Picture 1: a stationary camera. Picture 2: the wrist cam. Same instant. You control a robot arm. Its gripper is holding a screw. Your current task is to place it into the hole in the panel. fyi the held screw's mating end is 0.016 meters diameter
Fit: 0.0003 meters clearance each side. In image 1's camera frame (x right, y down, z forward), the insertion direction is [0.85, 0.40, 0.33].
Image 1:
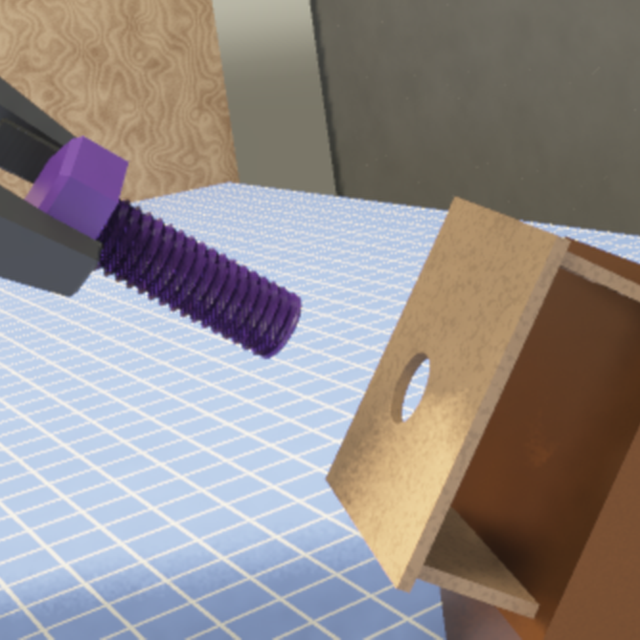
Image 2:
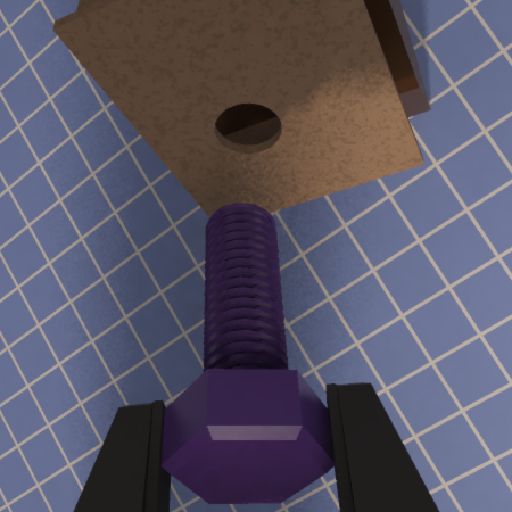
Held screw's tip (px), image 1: (282, 328)
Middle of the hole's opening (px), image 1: (409, 387)
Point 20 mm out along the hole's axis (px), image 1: (330, 355)
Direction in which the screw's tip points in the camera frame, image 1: [0.77, 0.50, 0.40]
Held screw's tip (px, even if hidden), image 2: (241, 228)
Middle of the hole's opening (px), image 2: (248, 129)
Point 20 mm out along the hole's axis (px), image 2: (249, 189)
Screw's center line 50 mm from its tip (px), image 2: (248, 429)
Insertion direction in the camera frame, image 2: [-0.03, -0.82, 0.57]
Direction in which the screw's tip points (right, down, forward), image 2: [-0.06, -0.73, 0.68]
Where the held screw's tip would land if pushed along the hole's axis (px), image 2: (240, 127)
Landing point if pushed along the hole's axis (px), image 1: (410, 379)
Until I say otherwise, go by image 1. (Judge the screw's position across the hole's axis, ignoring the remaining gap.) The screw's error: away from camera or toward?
Away from the camera.
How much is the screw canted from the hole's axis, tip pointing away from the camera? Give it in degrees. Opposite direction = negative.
5
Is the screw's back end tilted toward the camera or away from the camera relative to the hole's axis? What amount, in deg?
Toward, 5°
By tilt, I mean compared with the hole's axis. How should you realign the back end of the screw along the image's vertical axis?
Tilt it down
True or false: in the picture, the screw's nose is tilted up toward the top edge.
False
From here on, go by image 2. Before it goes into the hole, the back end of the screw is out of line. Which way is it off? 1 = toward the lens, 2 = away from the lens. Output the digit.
1
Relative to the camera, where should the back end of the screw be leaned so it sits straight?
Away from the camera
